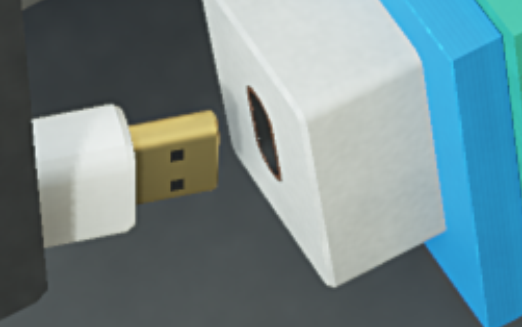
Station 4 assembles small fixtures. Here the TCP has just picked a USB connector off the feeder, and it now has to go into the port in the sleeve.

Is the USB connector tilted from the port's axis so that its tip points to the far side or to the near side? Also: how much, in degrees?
1° to the near side
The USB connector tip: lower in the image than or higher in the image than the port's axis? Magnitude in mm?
0.6 mm higher
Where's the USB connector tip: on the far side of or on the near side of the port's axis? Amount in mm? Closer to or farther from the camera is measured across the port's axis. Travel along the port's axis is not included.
3.5 mm to the far side
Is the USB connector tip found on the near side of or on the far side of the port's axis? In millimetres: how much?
3.5 mm to the far side
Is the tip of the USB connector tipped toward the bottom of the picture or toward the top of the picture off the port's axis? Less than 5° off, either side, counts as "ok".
Down
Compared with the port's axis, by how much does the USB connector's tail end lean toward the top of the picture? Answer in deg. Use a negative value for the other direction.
+15
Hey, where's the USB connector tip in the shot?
[215, 149]
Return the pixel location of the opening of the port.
[264, 133]
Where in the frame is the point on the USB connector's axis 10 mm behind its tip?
[88, 174]
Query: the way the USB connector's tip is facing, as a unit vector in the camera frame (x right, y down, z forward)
[0.96, -0.18, 0.21]
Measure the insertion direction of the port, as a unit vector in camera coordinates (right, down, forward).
[0.87, -0.43, 0.24]
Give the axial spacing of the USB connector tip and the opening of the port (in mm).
3.3
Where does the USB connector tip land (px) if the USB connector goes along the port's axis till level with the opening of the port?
[252, 130]
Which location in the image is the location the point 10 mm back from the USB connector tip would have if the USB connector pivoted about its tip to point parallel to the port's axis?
[99, 207]
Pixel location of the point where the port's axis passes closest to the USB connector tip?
[226, 152]
